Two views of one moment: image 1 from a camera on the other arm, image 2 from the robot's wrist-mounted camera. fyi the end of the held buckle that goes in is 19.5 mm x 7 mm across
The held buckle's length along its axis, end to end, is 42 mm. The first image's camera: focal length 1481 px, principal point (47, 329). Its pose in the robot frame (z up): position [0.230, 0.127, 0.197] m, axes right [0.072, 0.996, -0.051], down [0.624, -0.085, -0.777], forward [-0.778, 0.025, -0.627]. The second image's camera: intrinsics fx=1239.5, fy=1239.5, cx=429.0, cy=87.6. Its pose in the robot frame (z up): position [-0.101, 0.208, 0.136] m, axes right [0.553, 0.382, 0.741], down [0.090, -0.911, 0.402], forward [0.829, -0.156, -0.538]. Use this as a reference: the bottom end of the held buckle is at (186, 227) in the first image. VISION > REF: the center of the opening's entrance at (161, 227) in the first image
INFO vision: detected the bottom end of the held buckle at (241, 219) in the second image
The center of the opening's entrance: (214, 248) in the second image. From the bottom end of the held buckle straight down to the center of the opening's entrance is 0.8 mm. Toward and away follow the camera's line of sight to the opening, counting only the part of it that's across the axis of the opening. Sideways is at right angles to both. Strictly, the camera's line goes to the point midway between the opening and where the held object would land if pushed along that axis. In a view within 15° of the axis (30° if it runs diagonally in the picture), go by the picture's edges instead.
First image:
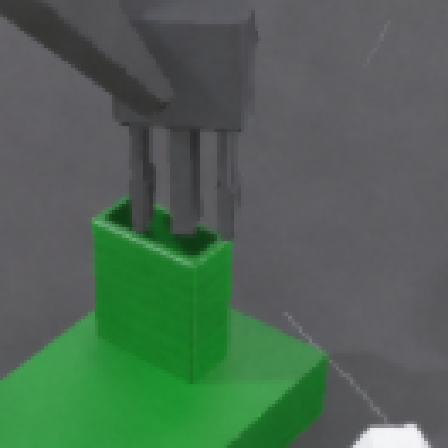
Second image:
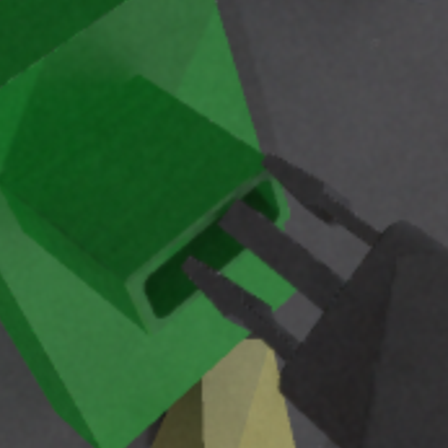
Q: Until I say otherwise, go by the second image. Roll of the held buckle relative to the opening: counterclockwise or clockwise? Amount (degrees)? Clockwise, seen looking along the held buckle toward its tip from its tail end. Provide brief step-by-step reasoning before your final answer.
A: Across its tip, its midline runs from (197, 277) to (284, 162)
Matched to the opening, that would run from (183, 262) to (295, 179)
So it's rolled about 24° counterclockwise
Final answer: counterclockwise, 24°
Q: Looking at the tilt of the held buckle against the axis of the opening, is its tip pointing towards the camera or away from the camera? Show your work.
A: Tip at (241, 219)
20 mm back along its center line: (344, 303)
If it were straight, that would be at (356, 300)
The difference has a component of 7.2 px towards the camera
At about 4.46 px/mm, that's 7.2 / 4.46 = 1.6 mm
Its tail end leans asin(1.6 / 20) = 5° that way, so its tip points away from the camera
Final answer: away
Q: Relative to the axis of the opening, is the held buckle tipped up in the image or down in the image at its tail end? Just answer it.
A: down
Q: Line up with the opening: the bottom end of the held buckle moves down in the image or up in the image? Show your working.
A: Tip at (241, 219), opening at (214, 248)
Gap along the axis ≈ 0.8 mm
Pushed straight in, it lands at (236, 216)
Its miss has a component of 38.7 px up in the image
Scale that way ≈ 8.26 px/mm
Offset = 38.7 / 8.26 = 4.7 mm
Final answer: down
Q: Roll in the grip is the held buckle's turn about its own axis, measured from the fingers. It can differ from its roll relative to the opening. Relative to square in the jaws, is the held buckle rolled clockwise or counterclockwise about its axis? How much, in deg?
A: counterclockwise, 31°
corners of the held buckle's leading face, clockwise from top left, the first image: (143, 213), (238, 221), (230, 241), (134, 232)
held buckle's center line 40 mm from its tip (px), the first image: (180, 15)
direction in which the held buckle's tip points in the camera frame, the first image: [0.08, 0.83, 0.55]
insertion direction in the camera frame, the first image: [0.05, 0.78, 0.63]
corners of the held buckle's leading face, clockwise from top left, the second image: (269, 151), (299, 173), (213, 287), (180, 268)
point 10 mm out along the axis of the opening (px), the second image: (269, 288)
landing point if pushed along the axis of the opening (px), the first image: (186, 230)
